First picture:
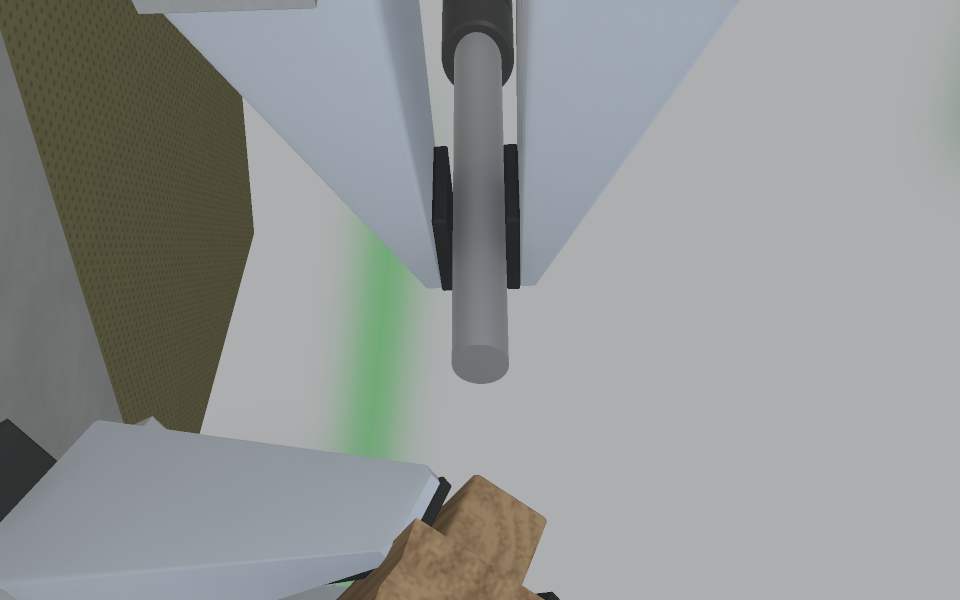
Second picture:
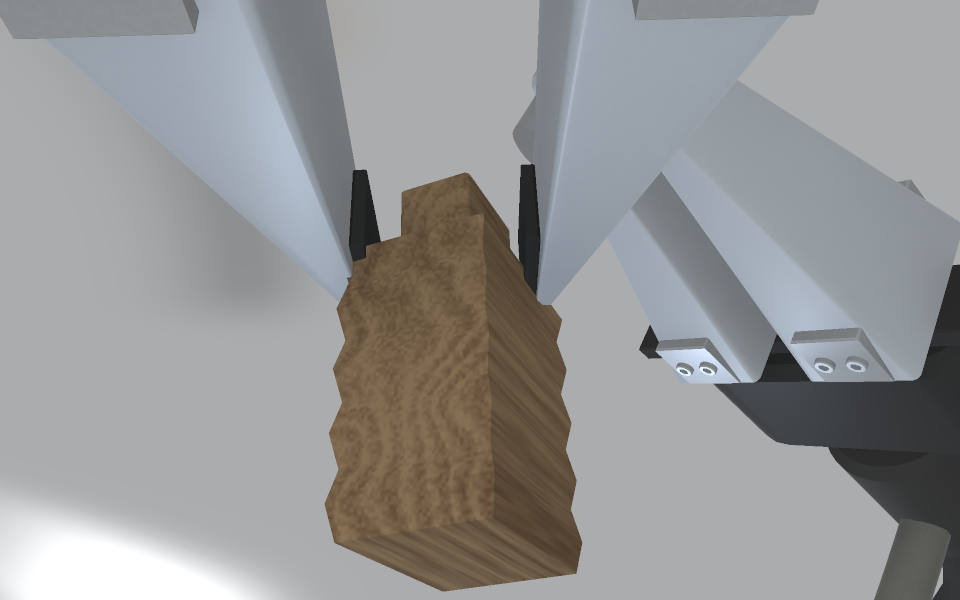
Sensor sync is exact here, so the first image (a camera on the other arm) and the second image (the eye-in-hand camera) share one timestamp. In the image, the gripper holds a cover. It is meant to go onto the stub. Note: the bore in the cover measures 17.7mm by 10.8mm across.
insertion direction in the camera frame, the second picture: [0.46, -0.78, 0.42]
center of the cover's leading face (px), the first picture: (485, 520)
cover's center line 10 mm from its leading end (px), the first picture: (461, 571)
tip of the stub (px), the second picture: (542, 155)

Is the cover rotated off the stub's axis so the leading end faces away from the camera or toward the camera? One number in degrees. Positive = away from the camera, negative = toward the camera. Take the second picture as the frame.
+13

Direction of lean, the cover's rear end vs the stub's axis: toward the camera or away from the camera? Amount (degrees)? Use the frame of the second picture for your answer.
toward, 13 degrees
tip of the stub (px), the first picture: (480, 365)
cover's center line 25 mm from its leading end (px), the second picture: (459, 327)
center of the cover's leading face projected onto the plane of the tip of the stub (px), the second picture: (513, 124)
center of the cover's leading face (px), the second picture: (457, 211)

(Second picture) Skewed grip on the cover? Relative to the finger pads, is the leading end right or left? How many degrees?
0 degrees

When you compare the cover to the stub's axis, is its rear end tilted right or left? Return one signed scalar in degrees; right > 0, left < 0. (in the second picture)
+27

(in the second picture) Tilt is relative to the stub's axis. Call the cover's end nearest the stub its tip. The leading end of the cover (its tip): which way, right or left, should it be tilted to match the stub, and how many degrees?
Right, 27°

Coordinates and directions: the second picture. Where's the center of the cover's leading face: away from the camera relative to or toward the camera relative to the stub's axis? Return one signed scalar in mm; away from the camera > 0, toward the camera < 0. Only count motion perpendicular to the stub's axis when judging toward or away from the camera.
-3

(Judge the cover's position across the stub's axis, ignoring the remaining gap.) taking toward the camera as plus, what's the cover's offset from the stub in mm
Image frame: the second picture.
+3 mm
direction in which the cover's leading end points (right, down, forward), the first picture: [0.36, -0.63, 0.69]

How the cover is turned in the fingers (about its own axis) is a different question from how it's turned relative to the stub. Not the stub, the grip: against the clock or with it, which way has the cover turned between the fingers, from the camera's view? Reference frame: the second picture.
against
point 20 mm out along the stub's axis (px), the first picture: (481, 484)

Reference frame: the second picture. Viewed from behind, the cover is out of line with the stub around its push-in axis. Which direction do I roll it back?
Counterclockwise

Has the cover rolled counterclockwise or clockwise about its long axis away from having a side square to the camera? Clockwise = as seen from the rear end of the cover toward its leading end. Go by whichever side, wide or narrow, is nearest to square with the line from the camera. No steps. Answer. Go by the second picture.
counterclockwise
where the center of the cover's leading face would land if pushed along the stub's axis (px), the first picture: (483, 385)
